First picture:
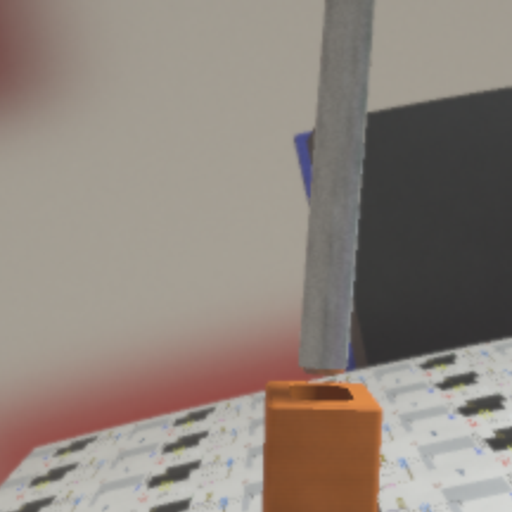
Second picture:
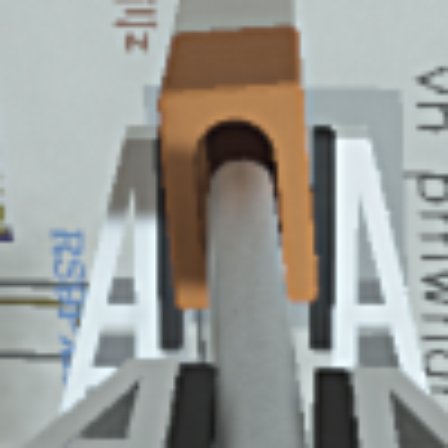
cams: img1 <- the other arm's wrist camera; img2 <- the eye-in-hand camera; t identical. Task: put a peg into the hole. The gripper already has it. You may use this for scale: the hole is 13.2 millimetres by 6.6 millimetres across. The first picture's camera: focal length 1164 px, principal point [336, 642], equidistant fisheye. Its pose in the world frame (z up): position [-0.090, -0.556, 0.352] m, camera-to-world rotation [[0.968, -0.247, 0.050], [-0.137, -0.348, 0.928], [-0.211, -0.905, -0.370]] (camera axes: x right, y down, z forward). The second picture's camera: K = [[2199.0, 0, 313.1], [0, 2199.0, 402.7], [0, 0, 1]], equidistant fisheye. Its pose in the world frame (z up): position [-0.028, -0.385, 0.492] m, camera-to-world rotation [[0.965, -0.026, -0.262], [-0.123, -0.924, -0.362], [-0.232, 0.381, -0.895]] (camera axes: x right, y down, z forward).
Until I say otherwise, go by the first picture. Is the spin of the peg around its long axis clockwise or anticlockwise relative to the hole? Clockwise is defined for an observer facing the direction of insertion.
Clockwise
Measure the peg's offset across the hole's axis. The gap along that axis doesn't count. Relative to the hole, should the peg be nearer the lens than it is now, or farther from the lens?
Farther
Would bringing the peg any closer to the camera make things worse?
Yes
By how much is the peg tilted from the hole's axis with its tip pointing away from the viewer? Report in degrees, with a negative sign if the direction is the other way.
-1
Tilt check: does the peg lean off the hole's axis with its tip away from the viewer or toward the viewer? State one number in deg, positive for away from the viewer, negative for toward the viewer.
-1
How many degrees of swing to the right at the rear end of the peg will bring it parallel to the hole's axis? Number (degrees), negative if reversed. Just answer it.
-2
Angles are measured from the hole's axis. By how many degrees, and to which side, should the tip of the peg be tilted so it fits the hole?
2° to the right
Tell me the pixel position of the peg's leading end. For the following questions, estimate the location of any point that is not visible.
[323, 370]
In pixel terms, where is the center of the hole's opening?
[320, 392]
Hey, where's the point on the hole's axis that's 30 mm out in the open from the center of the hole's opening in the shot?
[331, 112]
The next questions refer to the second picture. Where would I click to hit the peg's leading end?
[239, 229]
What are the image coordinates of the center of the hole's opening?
[238, 199]
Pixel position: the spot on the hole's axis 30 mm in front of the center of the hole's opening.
[231, 323]
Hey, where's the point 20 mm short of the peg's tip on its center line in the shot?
[245, 308]
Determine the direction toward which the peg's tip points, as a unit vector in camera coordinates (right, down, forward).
[-0.05, -0.35, 0.93]
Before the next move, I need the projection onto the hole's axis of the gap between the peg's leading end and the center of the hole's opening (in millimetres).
2.6
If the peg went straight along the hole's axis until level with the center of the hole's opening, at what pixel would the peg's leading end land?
[240, 219]
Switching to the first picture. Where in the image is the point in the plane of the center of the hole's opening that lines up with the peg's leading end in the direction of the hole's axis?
[322, 394]
